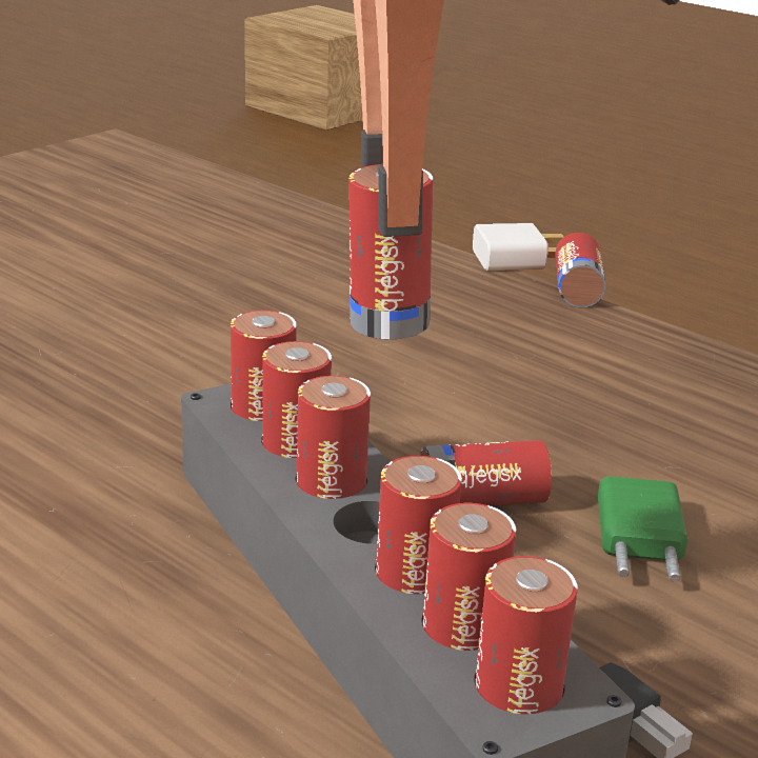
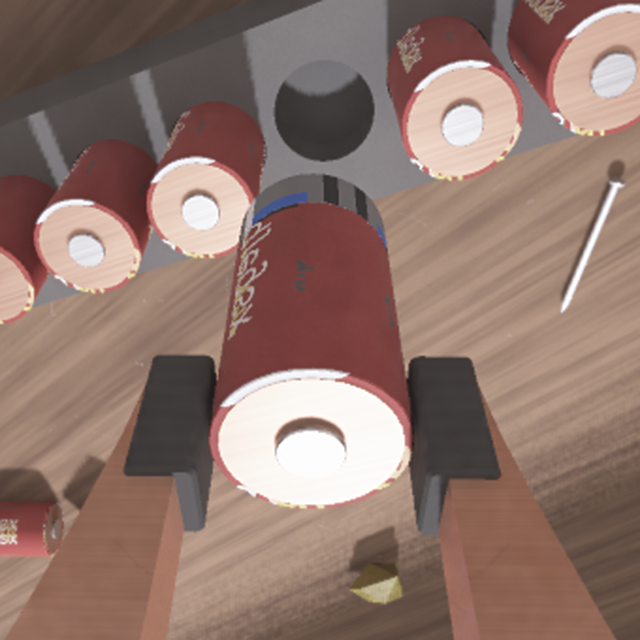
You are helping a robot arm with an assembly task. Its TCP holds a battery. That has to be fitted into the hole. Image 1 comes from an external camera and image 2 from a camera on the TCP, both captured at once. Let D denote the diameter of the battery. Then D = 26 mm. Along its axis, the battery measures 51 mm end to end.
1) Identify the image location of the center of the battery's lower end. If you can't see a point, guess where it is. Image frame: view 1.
(390, 322)
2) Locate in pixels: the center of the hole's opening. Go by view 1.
(371, 521)
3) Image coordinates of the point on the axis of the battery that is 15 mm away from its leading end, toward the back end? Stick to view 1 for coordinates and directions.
(390, 280)
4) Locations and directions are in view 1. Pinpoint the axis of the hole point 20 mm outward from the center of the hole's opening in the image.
(373, 473)
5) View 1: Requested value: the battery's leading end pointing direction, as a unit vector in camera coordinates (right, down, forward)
[0.00, 0.88, 0.47]
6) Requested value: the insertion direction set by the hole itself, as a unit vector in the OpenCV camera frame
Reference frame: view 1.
[-0.04, 0.88, 0.47]
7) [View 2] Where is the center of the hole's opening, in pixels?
(324, 113)
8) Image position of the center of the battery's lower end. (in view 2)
(312, 240)
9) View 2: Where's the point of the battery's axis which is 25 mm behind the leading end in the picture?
(311, 325)
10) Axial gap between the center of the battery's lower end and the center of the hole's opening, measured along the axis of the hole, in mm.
76 mm
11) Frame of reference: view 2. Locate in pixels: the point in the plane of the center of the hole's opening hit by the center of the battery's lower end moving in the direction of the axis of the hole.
(313, 99)
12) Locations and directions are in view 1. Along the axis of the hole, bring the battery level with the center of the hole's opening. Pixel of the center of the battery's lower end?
(379, 516)
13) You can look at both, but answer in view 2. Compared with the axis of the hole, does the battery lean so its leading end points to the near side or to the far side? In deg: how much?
2.4 degrees to the near side
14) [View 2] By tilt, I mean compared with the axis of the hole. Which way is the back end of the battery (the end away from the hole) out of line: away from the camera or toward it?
Away from the camera
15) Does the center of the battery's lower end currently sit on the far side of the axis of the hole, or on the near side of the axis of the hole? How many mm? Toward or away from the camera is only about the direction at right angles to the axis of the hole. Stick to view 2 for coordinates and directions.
4 mm to the near side
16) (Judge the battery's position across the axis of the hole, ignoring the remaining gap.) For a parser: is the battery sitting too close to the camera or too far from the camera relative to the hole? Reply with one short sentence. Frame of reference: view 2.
It is too close to the camera.
